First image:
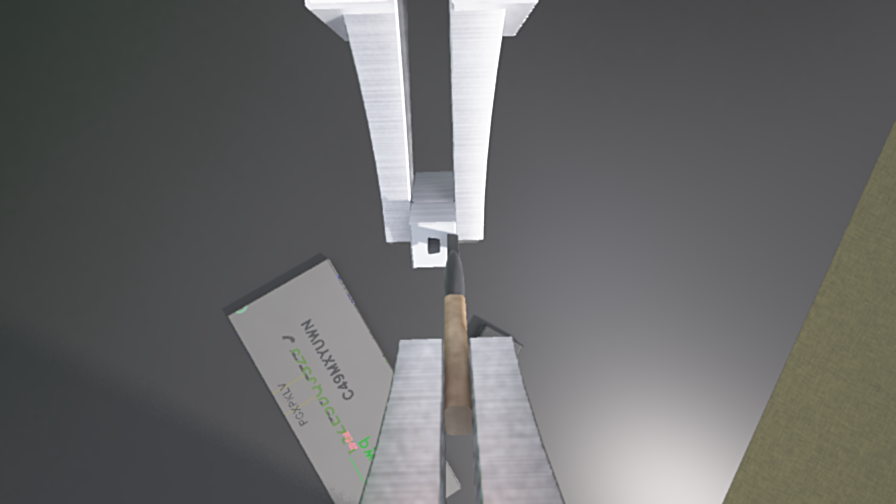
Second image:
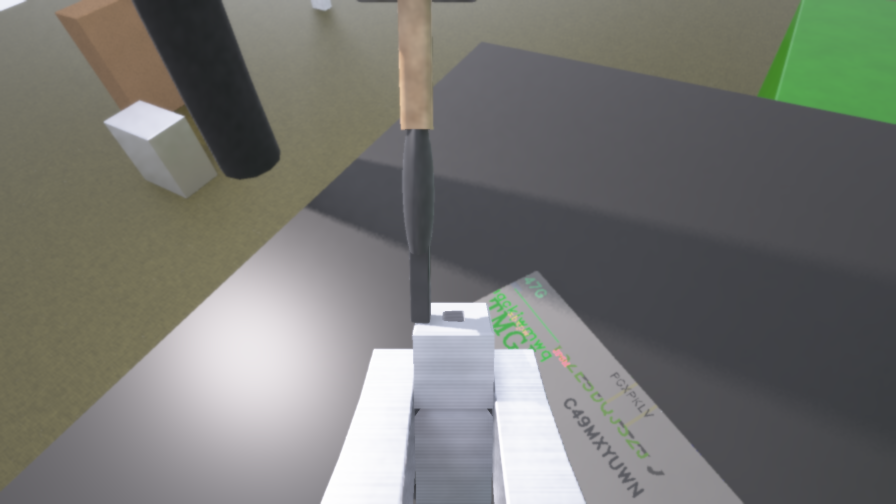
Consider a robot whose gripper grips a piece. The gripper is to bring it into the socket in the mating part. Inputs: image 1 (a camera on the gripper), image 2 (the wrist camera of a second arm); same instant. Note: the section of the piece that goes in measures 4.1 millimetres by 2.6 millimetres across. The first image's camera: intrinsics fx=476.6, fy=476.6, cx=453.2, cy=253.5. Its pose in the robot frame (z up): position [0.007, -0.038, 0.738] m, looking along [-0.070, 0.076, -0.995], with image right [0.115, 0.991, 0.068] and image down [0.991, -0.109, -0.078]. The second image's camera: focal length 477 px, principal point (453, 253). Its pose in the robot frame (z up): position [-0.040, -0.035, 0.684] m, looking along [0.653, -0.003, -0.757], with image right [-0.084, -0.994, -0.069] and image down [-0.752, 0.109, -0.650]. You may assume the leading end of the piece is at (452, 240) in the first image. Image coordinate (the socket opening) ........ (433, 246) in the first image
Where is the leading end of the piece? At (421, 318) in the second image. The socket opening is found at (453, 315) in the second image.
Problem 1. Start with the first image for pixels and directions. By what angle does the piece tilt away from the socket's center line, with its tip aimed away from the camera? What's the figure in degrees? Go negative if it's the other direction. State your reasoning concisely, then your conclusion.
If it were straight, the piece would be seen about 30° from end-on
It's seen about 29° from end-on
Its back end leans 30 - 29 = 1° towards the camera, so its tip points away from the camera
Final answer: 1
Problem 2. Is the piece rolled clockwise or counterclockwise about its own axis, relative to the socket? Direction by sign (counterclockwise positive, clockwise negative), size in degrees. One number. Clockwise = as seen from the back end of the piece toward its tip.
0
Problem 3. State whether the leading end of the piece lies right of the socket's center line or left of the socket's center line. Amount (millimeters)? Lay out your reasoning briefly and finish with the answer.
Tip at (452, 240), socket at (433, 246)
Gap along the axis ≈ 0.2 mm
Pushed straight in, it lands at (452, 240)
Its miss has a component of 19.1 px right
Scale that way ≈ 4.33 px/mm
Offset = 19.1 / 4.33 = 4.4 mm
Final answer: right, 4.4 mm
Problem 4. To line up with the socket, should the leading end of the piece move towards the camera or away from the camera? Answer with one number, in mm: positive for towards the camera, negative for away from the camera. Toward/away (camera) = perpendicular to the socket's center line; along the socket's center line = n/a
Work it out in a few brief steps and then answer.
The first image: tip at (452, 240), socket at (433, 246)
The second image: tip at (421, 318), socket at (453, 315)
Let g be the gap along the axis, d the offset away from the first image's camera, and s the offset to the right in the first image
s ≈ 4.4 mm
In the first image it looks -1.3 mm out along the axis: 0.51 g + 0.86 d - 0.03 s = -1.3
In the second image it looks -0.3 mm out along the axis: 0.94 g + 0.35 d + 0.01 s = -0.3
Solving: g = 0.2 mm, d = -1.5 mm
Final answer: -1.5
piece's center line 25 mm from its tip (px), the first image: (454, 307)
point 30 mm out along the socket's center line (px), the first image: (430, 332)
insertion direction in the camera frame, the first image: [-0.02, -0.53, 0.85]
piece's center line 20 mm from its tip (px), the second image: (418, 171)
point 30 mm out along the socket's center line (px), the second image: (453, 91)
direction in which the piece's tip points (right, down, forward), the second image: [0.00, 0.97, 0.24]
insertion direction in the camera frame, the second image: [0.00, 0.97, 0.23]
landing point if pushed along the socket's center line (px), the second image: (421, 319)
